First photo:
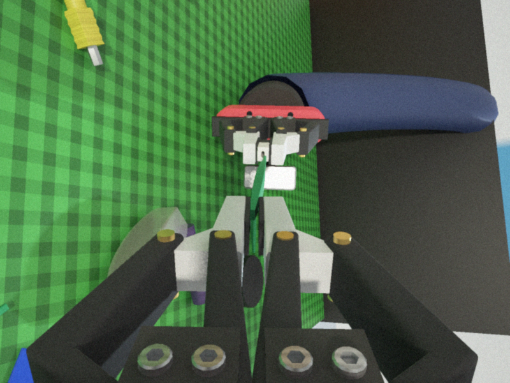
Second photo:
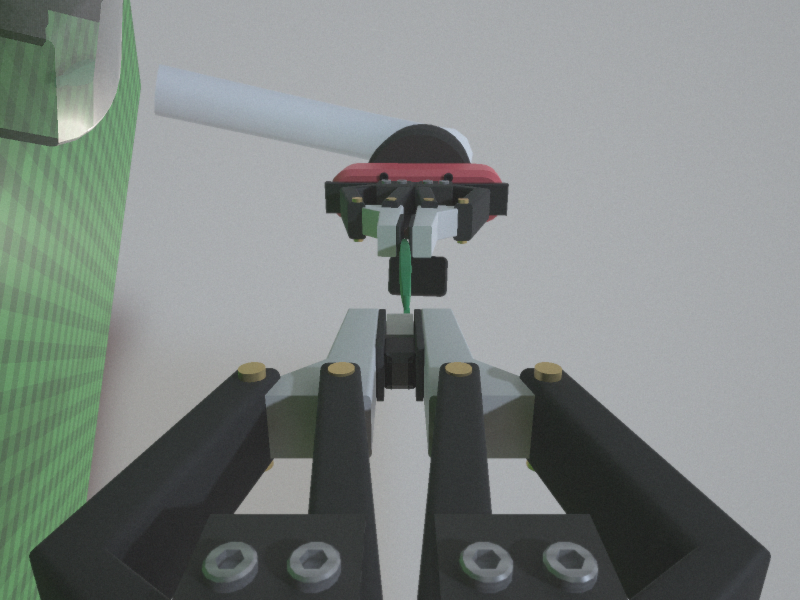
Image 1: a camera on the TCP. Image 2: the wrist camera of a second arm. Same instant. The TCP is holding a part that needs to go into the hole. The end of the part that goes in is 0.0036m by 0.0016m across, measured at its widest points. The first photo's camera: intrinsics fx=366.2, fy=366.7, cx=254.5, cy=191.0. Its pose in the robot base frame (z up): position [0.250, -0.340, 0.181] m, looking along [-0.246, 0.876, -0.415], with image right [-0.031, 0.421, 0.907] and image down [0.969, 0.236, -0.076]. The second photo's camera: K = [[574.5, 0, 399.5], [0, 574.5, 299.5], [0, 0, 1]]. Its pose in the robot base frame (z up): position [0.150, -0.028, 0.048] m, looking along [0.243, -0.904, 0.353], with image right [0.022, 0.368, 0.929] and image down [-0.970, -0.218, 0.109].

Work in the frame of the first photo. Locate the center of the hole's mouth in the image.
(262, 154)

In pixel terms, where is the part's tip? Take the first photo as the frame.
(265, 158)

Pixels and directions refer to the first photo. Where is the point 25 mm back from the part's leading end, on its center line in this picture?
(262, 169)

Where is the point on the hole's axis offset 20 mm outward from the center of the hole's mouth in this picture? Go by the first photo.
(260, 163)

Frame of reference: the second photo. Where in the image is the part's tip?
(406, 316)

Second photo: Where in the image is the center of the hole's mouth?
(400, 328)

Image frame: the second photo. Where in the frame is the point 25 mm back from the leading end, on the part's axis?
(405, 287)

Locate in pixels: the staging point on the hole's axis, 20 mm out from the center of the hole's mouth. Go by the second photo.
(400, 300)

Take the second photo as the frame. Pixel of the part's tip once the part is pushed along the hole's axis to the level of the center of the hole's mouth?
(407, 328)

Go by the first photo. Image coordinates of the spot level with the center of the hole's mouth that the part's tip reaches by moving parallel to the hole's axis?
(265, 154)

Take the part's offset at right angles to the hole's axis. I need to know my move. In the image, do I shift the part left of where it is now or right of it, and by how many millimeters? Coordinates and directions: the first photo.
Left of it, 1.7 mm

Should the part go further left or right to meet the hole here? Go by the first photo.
left

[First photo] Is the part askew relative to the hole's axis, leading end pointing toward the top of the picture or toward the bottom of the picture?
Down
